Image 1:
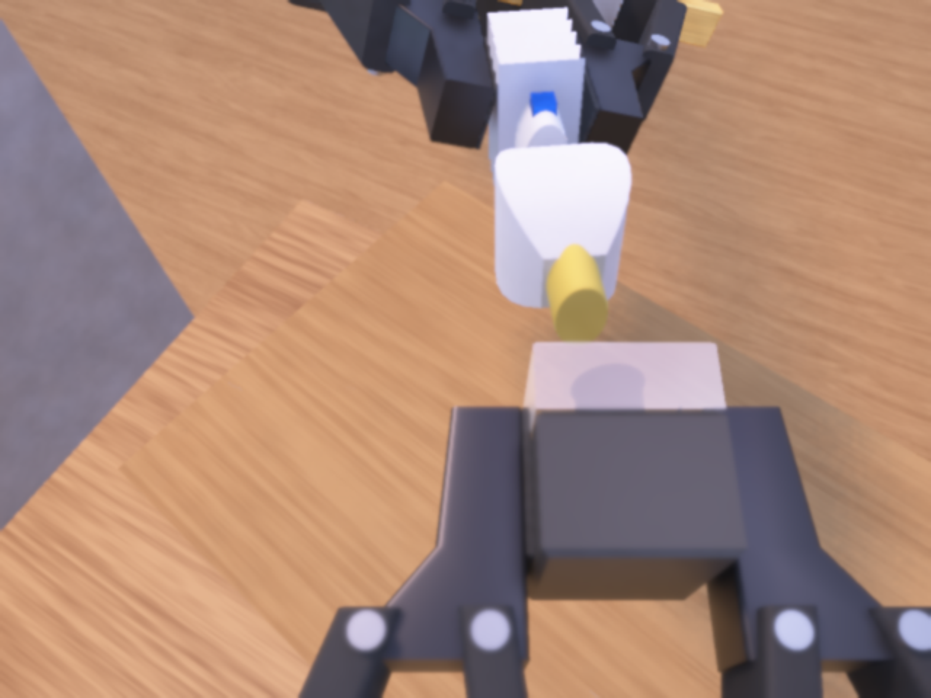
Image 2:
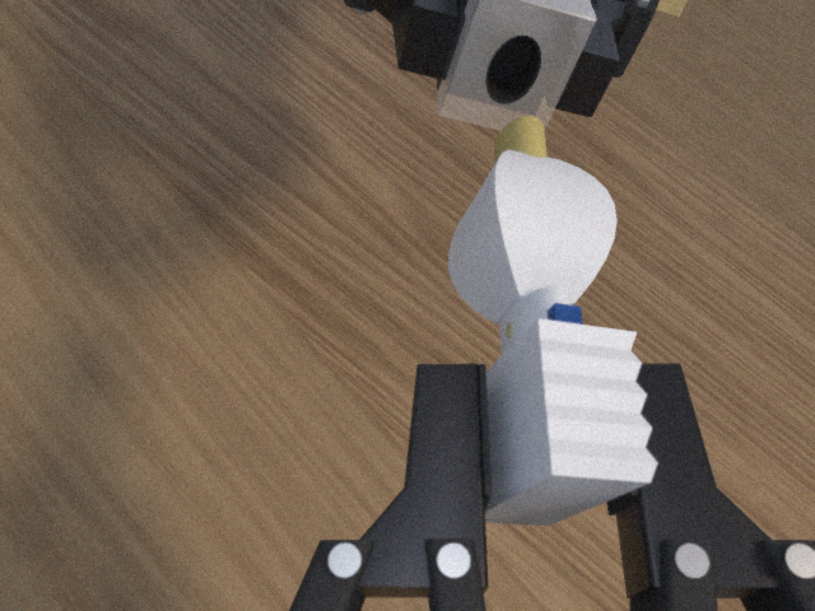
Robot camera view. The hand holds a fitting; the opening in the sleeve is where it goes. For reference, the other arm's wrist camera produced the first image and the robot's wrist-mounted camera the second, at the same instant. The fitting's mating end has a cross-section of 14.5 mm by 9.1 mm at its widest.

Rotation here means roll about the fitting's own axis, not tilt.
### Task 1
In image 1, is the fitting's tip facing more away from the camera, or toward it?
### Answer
Toward

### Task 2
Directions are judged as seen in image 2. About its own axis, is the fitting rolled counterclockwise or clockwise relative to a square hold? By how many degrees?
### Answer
17° clockwise

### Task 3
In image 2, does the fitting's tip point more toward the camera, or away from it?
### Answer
Away

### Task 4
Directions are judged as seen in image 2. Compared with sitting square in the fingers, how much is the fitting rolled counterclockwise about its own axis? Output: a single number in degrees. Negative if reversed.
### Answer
-17

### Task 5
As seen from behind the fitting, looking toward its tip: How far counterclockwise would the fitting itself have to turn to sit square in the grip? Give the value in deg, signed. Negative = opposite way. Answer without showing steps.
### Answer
17
